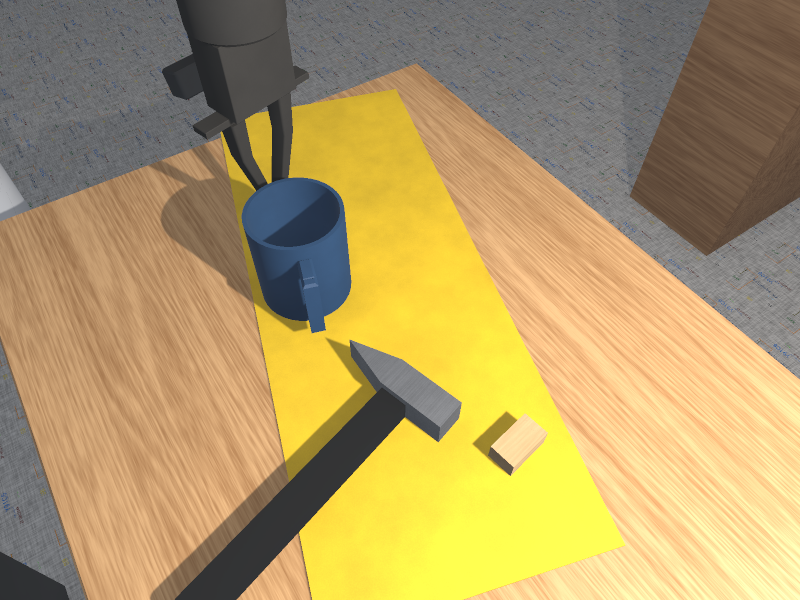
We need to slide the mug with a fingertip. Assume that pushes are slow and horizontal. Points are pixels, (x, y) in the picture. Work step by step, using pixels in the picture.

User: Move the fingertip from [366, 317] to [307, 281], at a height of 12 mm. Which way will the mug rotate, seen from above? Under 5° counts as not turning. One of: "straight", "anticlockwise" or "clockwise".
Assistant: Center of mass: [302, 261]
Looking along the push, its line passes 1 mm right of the center of mass.
That leaves almost no lever to turn it.
Answer: straight
